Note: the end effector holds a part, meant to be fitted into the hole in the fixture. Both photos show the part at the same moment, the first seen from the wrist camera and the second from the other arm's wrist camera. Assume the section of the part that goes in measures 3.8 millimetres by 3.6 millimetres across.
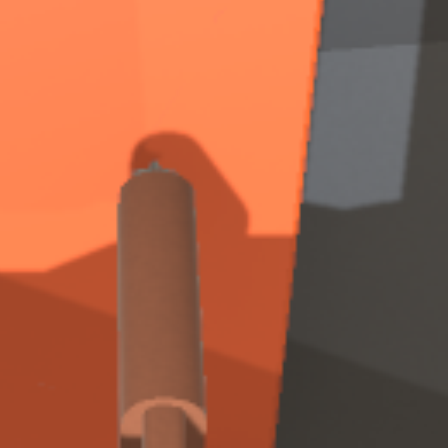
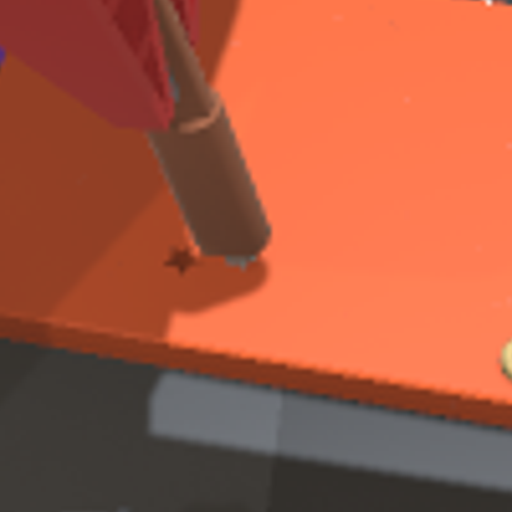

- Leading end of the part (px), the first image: [154, 176]
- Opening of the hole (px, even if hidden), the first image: [156, 242]
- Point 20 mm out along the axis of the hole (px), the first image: [156, 385]
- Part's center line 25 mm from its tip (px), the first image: [161, 399]
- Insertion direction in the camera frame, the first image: [0.05, -0.63, 0.77]
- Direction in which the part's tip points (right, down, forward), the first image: [0.02, -0.75, 0.66]
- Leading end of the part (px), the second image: [242, 258]
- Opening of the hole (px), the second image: [182, 259]
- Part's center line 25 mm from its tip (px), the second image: [189, 130]
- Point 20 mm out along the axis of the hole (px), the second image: [164, 159]
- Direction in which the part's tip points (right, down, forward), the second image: [0.18, 0.58, 0.80]
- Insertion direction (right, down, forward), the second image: [0.02, 0.58, 0.81]
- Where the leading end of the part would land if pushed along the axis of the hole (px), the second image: [243, 266]
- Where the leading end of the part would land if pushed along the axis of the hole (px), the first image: [154, 165]

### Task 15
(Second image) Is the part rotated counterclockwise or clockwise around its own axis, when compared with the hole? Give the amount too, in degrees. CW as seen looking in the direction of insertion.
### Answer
0°

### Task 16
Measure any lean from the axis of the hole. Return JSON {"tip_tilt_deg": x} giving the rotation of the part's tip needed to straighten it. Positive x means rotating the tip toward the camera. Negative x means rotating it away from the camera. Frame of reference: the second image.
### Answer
{"tip_tilt_deg": -2}

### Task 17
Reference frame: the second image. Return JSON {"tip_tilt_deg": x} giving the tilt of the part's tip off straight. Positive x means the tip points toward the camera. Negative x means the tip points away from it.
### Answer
{"tip_tilt_deg": 2}

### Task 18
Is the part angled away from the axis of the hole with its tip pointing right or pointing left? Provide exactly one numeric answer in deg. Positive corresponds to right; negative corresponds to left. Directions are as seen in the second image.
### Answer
9

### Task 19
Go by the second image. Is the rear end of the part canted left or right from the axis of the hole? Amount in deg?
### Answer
Left, 9°

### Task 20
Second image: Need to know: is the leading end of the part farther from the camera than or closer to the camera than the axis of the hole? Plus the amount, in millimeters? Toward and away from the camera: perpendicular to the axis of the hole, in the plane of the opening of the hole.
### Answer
Closer, 2.4 mm

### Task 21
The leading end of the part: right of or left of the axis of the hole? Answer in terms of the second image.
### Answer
Right

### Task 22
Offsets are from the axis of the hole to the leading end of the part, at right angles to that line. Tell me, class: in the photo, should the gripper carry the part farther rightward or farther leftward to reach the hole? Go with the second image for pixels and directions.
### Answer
It should carry it farther leftward.

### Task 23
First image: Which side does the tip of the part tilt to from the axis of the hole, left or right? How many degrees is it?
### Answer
Left, 1°

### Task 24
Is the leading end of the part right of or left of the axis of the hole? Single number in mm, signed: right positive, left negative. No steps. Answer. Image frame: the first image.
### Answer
-0.1

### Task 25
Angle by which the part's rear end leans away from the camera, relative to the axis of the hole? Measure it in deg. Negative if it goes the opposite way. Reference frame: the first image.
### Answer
9
